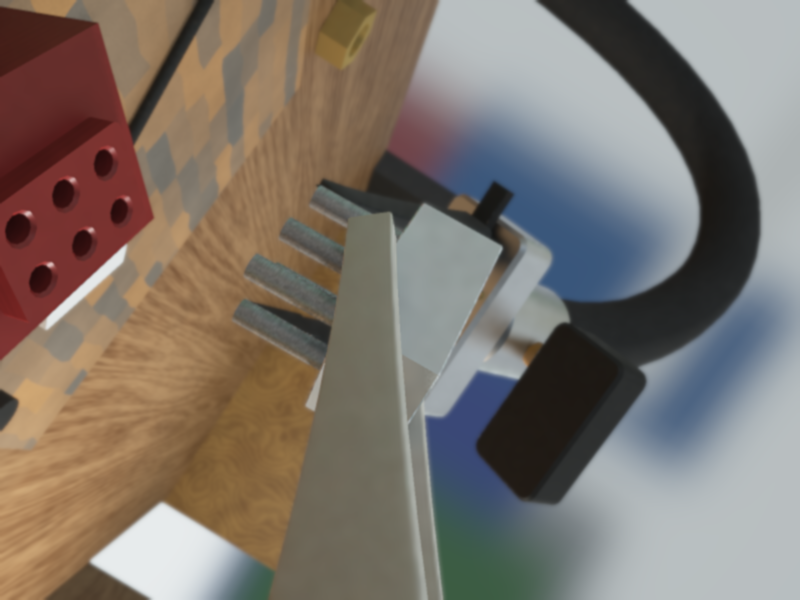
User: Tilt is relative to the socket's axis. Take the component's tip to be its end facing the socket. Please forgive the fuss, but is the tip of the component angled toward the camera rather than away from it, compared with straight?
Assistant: Yes
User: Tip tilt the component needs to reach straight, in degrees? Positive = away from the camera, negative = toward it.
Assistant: +13°
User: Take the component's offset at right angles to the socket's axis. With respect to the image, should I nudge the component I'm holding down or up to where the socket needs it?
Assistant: down
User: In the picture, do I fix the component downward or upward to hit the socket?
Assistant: Fix it downward in the picture.
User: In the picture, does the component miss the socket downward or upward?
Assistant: It misses upward in the picture.
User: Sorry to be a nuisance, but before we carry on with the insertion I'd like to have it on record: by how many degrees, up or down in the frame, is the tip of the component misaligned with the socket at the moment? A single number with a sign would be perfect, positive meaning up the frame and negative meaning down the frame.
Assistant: +15°
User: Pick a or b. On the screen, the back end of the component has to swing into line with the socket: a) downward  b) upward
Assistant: b
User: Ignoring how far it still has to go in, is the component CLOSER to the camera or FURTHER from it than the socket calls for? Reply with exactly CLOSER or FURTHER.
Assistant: FURTHER
